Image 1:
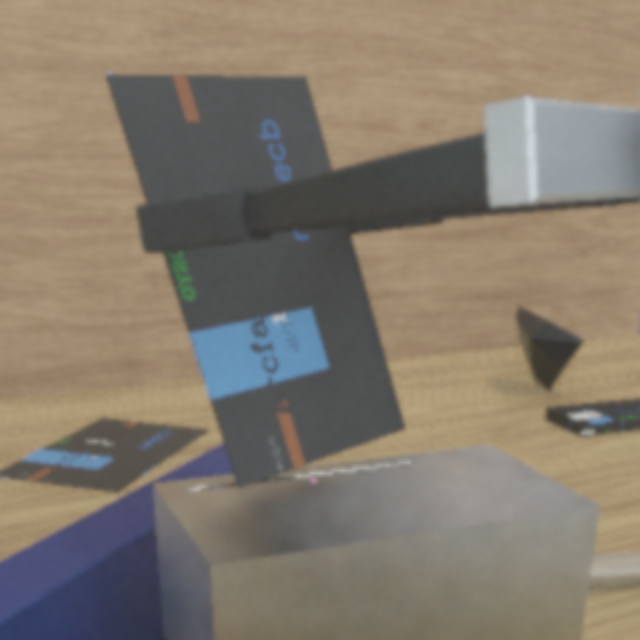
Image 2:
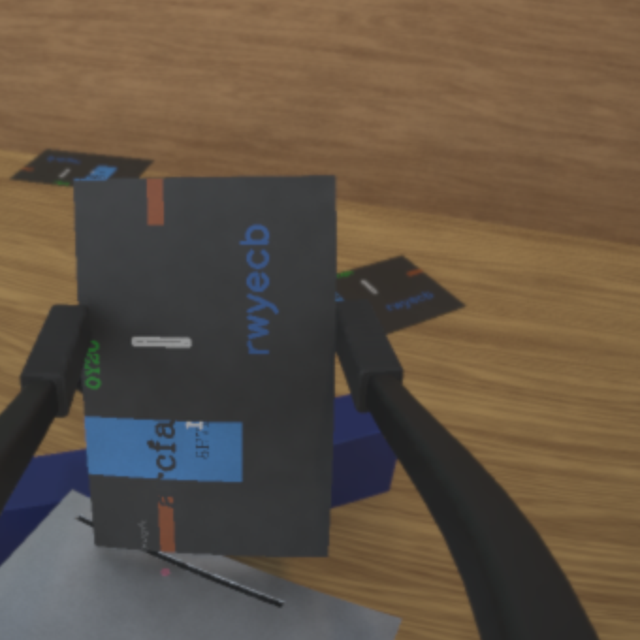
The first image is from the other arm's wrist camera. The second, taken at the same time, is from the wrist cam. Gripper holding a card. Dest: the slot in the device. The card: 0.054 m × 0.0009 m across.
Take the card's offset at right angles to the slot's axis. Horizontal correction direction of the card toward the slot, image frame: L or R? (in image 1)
L
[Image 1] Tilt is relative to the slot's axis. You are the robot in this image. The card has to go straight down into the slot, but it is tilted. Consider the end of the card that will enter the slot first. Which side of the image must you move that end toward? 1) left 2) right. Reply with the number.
1
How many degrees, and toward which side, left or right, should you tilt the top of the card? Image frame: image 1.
17 degrees, right
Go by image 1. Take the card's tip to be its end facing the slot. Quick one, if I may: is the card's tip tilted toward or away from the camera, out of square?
Toward
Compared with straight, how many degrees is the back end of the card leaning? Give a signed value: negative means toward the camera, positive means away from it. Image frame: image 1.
+15°
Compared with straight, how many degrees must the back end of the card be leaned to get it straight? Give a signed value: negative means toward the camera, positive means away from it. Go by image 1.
-15°
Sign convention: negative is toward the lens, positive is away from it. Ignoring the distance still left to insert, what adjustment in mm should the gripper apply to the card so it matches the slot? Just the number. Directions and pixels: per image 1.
-6.5
